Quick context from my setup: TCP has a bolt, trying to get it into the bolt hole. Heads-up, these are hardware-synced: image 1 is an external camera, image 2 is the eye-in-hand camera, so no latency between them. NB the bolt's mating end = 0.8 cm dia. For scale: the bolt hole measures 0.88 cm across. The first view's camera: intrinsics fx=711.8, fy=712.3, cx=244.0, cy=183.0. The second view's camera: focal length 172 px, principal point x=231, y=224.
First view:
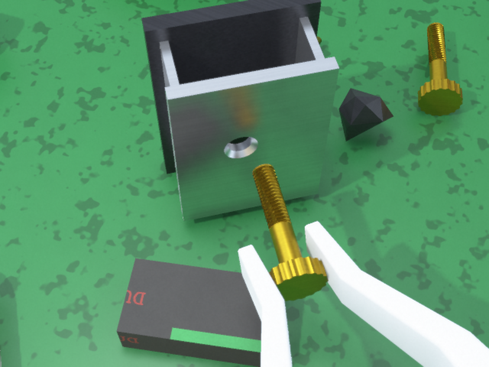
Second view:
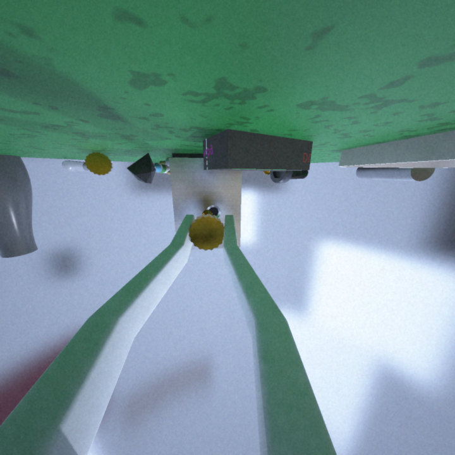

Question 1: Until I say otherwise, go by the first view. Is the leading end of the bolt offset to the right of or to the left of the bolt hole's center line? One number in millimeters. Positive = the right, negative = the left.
5.0
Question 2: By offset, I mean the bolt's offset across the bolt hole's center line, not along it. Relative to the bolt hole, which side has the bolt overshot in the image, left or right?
Right
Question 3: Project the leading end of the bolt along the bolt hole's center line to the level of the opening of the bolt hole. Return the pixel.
x=255, y=146
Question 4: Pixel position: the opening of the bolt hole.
x=241, y=147
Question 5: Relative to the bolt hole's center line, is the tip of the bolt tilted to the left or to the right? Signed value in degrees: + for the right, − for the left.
0
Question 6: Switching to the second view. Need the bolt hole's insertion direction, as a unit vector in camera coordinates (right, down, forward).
[-0.13, -0.28, 0.95]
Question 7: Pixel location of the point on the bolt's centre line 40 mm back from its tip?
x=207, y=230
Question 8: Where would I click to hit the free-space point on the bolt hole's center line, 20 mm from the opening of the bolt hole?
x=214, y=218
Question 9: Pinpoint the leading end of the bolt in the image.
x=207, y=214
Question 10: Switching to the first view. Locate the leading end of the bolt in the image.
x=262, y=170
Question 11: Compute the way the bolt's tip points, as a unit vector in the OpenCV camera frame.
[-0.23, -0.82, 0.53]
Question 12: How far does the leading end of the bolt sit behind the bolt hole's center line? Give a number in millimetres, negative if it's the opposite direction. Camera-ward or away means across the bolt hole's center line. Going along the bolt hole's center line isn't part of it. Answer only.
1.8
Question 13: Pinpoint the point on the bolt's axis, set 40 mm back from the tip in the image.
x=294, y=271
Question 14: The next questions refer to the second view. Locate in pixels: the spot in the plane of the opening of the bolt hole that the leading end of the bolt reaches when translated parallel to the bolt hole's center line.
x=207, y=211
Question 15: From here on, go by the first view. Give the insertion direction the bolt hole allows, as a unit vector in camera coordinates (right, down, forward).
[-0.24, -0.82, 0.53]
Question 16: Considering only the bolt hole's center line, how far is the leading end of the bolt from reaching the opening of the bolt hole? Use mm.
10.5 mm
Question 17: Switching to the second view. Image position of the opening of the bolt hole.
x=213, y=212
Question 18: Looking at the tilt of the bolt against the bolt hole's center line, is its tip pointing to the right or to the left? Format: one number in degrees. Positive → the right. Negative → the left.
0
